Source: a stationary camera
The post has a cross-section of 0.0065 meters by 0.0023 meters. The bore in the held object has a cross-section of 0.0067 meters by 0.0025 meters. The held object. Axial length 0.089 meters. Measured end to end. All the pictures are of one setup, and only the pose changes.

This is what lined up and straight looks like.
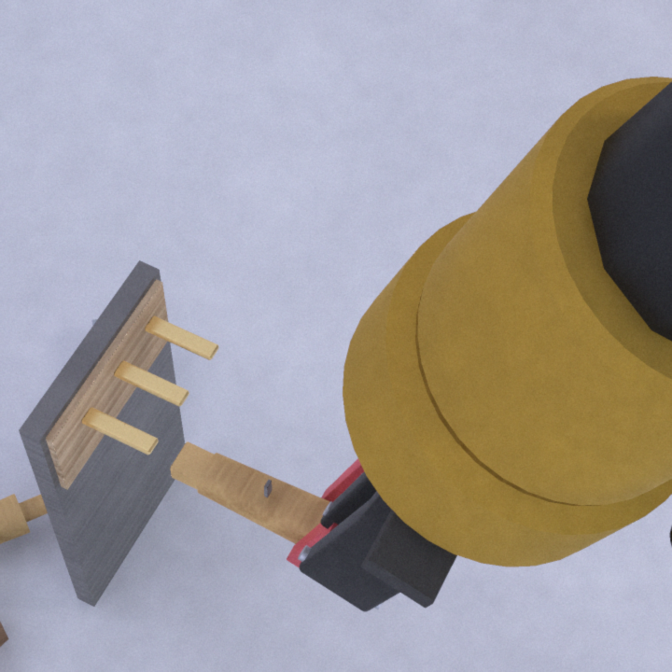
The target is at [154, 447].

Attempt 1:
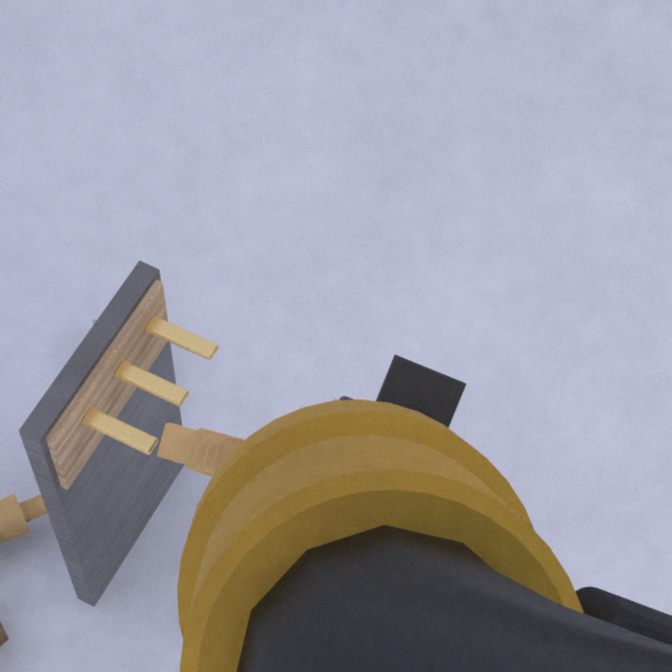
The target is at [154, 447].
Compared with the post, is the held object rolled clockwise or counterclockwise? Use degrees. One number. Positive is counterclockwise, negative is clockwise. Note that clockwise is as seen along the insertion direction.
30
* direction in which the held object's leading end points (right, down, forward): [-0.95, -0.27, 0.14]

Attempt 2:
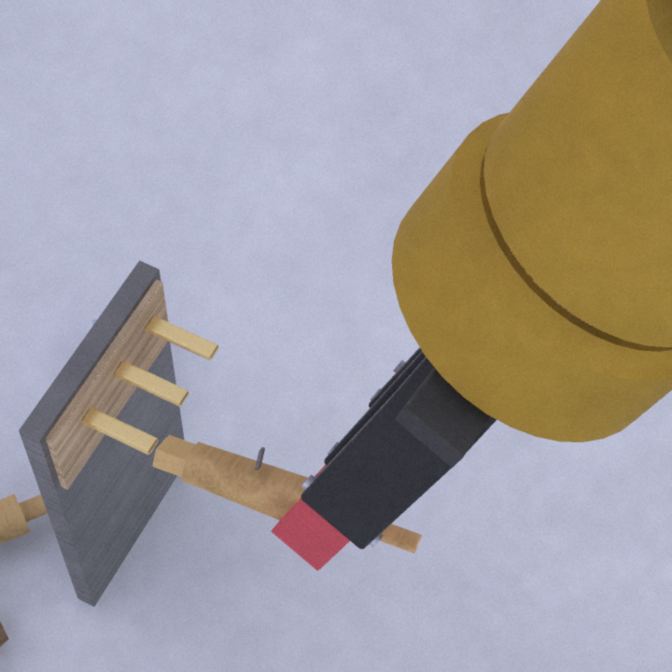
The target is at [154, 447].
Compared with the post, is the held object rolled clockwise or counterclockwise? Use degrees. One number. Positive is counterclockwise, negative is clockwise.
-34
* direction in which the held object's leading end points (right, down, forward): [-0.93, -0.32, 0.18]

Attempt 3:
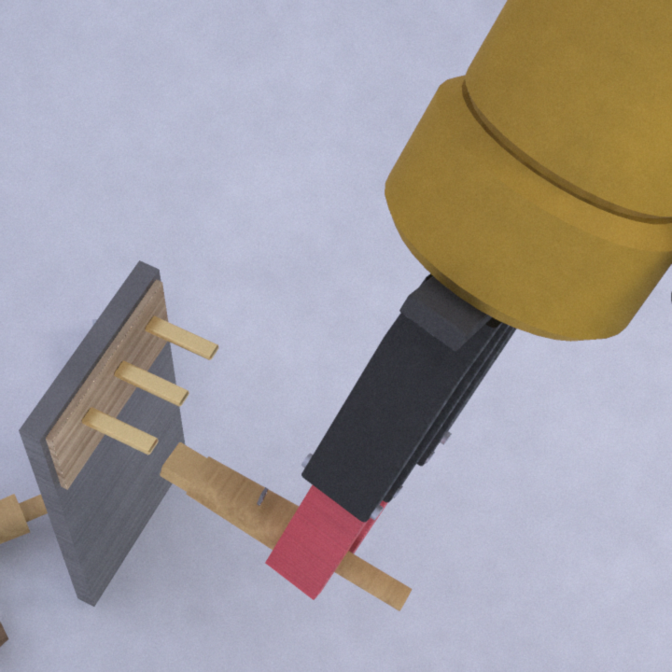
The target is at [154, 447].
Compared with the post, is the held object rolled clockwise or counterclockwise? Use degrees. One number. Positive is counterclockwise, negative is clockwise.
-8
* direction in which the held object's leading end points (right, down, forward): [-0.86, -0.50, 0.09]

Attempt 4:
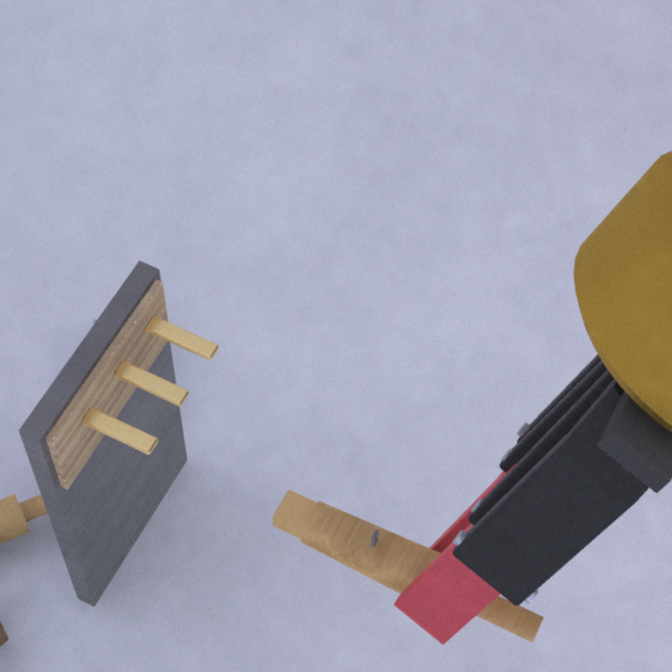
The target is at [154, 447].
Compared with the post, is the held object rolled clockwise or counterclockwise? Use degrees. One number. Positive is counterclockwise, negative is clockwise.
0
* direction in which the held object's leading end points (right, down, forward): [-0.89, -0.39, 0.22]

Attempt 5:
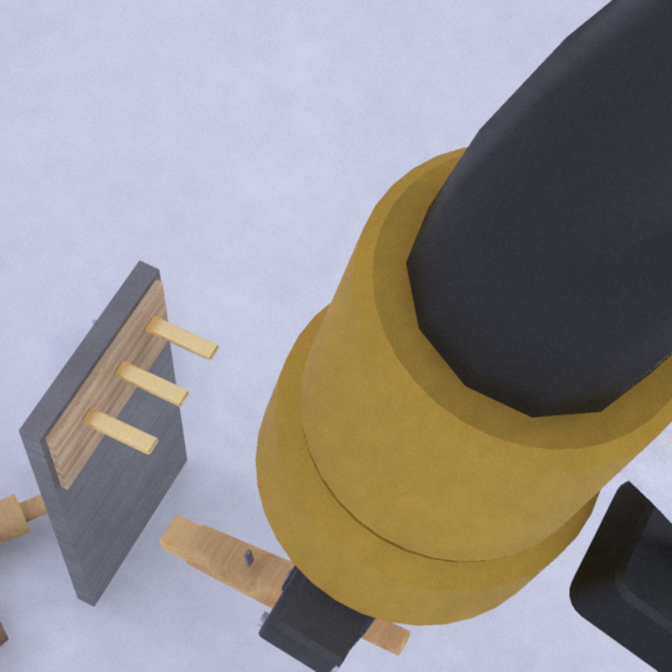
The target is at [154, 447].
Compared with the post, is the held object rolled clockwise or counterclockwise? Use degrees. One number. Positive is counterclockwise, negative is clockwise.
0
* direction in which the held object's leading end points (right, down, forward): [-0.87, -0.35, 0.34]

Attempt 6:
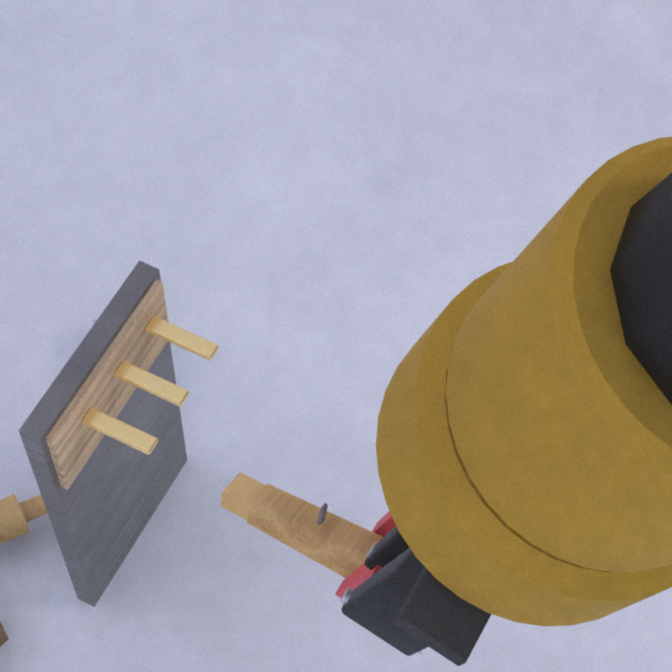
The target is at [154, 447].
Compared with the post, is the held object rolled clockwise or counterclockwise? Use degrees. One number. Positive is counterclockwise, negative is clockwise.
-17
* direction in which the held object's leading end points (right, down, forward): [-0.87, -0.41, 0.28]

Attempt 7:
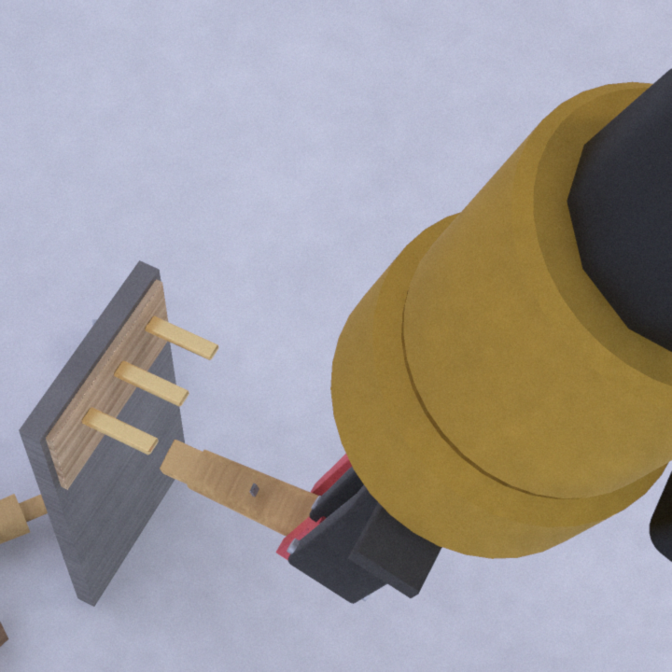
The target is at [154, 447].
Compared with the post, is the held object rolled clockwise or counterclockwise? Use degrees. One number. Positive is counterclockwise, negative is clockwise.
14
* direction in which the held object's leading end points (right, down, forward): [-0.90, -0.38, 0.20]
